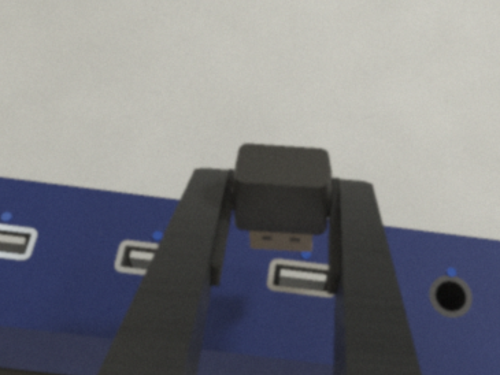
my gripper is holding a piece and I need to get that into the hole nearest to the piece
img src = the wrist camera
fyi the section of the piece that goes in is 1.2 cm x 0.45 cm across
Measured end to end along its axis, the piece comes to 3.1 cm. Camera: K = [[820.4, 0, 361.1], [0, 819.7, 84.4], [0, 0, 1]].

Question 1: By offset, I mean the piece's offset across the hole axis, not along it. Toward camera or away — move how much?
1.8 mm toward the camera.

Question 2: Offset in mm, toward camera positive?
-1.8 mm

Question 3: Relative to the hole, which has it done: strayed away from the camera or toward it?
away

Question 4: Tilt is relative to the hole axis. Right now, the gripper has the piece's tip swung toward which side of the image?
Right

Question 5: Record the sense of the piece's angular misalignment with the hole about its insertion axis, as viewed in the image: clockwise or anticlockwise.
anticlockwise

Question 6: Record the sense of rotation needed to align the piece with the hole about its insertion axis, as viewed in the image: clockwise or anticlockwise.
clockwise

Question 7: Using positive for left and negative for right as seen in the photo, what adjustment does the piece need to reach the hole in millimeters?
-5.3 mm

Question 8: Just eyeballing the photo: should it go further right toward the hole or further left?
It should go further right.

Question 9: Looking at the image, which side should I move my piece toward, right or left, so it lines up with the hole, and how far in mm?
Right, 5.3 mm
